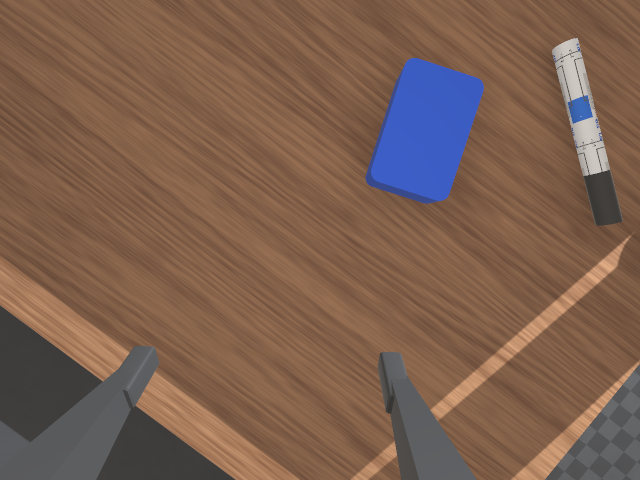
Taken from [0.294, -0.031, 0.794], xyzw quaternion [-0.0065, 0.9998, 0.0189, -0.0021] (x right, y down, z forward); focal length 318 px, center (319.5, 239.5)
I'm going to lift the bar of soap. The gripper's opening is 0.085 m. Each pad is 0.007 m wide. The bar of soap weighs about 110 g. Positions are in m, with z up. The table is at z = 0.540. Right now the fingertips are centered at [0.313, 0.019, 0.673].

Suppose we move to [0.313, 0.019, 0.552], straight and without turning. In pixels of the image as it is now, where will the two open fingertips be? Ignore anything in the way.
[237, 291] and [348, 294]

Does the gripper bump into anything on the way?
No
